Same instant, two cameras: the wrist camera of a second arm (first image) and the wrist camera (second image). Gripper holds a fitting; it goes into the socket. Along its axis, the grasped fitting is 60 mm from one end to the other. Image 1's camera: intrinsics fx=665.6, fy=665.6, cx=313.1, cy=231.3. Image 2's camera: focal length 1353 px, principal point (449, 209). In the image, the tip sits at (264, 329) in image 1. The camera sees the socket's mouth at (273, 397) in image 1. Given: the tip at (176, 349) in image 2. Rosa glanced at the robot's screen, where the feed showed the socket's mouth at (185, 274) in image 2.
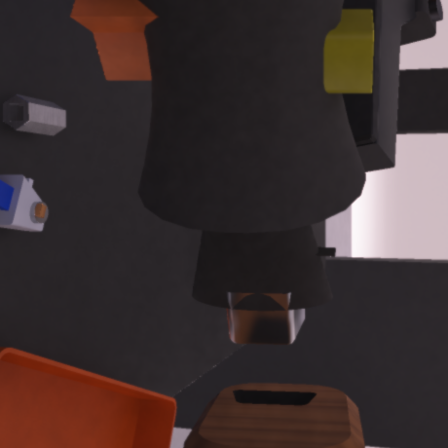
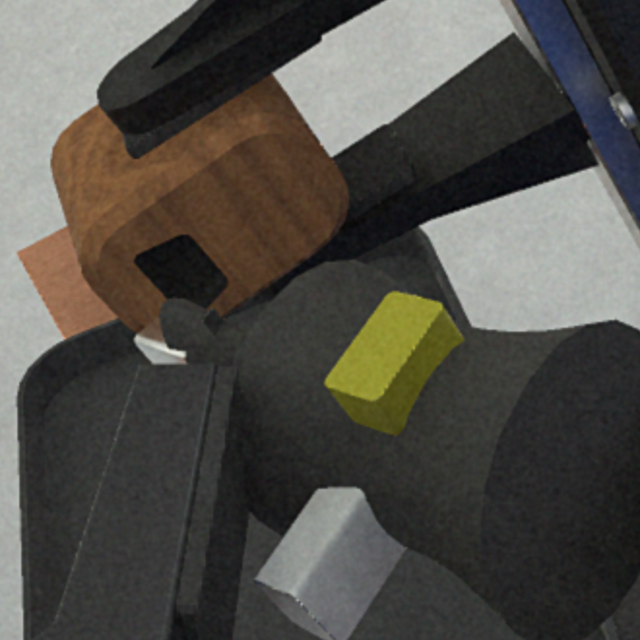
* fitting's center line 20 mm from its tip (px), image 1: (256, 219)
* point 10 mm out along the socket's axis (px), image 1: (275, 330)
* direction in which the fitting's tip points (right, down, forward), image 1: [0.01, 0.85, 0.53]
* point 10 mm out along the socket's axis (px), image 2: (203, 318)
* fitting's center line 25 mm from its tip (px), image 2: (320, 396)
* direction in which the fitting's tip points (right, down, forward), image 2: [-0.75, -0.14, 0.65]
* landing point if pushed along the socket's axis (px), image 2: (161, 308)
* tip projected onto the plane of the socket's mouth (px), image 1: (262, 388)
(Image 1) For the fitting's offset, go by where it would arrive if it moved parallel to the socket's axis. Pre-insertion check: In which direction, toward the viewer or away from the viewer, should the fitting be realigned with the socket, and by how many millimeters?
Toward the viewer, 5.2 mm
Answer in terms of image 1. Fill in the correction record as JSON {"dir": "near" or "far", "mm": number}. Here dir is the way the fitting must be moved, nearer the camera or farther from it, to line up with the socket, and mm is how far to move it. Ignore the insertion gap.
{"dir": "near", "mm": 5.2}
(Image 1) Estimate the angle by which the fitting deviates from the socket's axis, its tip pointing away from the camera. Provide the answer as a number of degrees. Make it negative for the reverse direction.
+30.3
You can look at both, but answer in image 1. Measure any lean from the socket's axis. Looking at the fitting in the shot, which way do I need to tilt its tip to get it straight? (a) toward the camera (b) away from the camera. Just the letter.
a
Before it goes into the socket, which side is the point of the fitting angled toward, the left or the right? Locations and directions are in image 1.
It's angled toward the right.
